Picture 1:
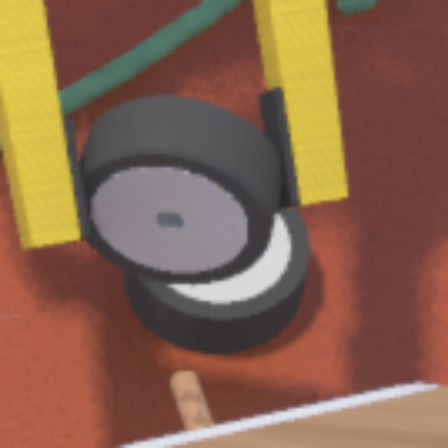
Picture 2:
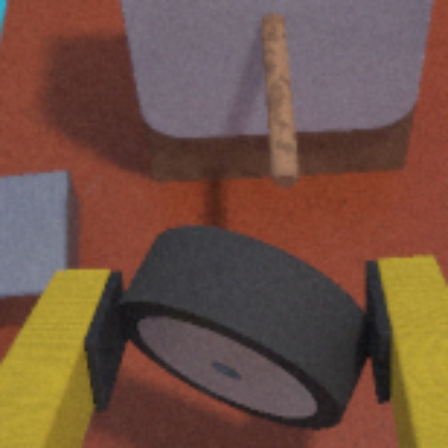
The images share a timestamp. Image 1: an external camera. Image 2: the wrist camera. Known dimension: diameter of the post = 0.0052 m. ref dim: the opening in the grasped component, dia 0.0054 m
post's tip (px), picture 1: (182, 376)
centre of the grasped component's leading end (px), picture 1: (169, 221)
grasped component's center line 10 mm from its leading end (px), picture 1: (178, 182)
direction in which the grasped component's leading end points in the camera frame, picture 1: [-0.24, 0.79, -0.56]
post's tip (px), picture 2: (285, 181)
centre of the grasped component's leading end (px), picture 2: (263, 294)
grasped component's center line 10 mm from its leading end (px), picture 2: (237, 347)
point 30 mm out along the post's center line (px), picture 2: (296, 325)
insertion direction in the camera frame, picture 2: [-0.02, -0.76, 0.65]
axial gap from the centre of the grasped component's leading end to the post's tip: 28.8 mm
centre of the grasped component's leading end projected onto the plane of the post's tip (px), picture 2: (255, 151)
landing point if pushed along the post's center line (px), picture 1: (213, 342)
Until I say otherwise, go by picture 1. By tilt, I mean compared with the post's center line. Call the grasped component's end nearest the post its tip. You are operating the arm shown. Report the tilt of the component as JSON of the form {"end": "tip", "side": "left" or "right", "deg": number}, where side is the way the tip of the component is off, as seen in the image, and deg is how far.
{"end": "tip", "side": "left", "deg": 25}
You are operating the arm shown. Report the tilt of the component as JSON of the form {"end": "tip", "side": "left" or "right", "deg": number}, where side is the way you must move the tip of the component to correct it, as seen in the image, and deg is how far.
{"end": "tip", "side": "right", "deg": 25}
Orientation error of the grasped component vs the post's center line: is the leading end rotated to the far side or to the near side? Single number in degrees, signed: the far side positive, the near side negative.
-11
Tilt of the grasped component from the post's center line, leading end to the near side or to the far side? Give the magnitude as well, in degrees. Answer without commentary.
near side, 11 degrees
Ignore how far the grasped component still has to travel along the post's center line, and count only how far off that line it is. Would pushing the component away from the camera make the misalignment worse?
No
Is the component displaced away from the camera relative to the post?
No
